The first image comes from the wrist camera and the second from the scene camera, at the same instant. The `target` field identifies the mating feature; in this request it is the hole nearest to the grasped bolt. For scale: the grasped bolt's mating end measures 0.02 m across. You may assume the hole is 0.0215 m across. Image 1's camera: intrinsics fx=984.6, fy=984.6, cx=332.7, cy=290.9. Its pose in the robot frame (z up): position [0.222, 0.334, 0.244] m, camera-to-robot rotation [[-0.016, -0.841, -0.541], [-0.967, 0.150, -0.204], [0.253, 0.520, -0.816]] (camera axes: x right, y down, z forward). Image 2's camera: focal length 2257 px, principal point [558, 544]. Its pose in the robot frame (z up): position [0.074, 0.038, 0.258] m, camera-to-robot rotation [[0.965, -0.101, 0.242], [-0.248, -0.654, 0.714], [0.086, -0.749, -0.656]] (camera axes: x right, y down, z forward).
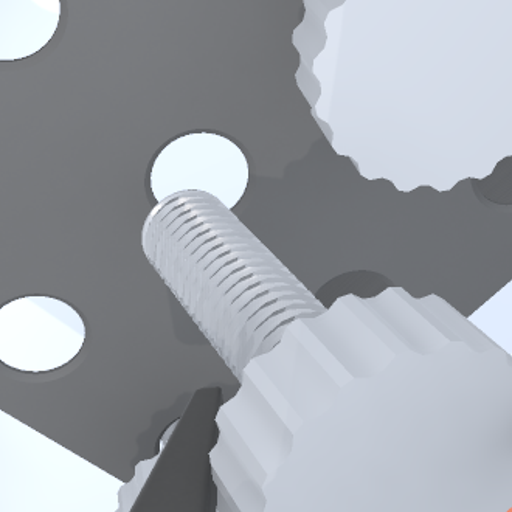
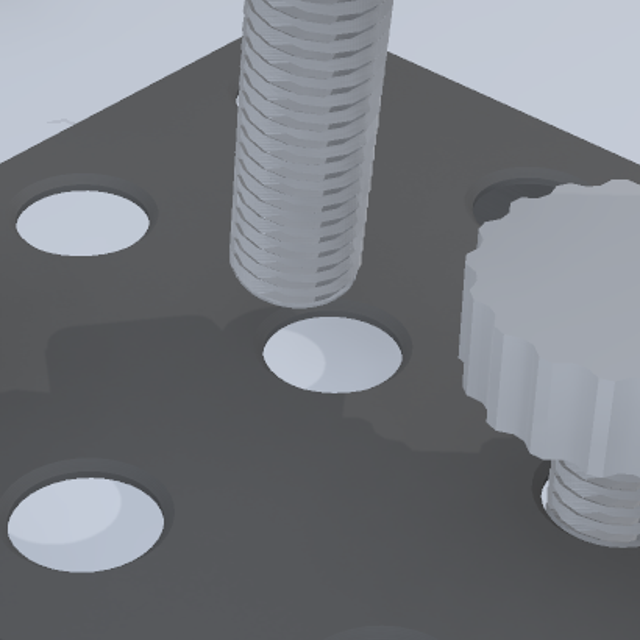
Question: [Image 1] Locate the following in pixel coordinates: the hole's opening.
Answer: [201, 181]

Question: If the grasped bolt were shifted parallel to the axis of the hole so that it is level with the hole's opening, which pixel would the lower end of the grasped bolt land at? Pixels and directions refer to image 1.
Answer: [178, 205]

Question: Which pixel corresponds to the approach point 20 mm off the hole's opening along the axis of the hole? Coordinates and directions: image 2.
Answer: [335, 235]

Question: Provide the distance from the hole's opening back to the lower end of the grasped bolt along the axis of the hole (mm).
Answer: 11.7 mm

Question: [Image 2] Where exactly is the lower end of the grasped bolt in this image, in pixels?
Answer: [294, 262]

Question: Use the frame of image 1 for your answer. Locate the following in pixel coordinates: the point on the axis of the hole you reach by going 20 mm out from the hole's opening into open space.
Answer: [215, 224]

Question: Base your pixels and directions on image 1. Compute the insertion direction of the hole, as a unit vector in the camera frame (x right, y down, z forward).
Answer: [-0.25, -0.52, 0.82]

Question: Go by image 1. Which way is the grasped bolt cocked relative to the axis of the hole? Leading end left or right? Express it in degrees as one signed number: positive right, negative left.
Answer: -13

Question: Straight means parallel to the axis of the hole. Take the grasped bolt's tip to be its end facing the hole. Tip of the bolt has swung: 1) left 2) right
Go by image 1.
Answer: 1

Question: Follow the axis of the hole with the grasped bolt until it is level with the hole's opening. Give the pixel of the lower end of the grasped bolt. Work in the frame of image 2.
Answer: [294, 325]

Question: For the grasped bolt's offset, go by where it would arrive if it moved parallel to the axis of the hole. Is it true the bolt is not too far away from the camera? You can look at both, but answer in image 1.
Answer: No

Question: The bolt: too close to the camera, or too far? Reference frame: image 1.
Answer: Too far

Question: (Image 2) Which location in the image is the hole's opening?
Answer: [333, 344]

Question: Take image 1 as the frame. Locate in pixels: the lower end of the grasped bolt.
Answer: [185, 231]

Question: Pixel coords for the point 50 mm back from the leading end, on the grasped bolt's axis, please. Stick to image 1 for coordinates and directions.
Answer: [289, 352]

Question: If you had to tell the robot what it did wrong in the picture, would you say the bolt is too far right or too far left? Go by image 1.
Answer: I'd say it's too far left.

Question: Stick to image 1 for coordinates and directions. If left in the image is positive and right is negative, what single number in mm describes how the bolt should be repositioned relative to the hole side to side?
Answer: -6.3 mm

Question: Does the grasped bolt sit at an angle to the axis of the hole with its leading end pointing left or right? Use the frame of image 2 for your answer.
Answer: left

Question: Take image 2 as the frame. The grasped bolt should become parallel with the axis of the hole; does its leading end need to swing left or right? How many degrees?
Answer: right, 3 degrees
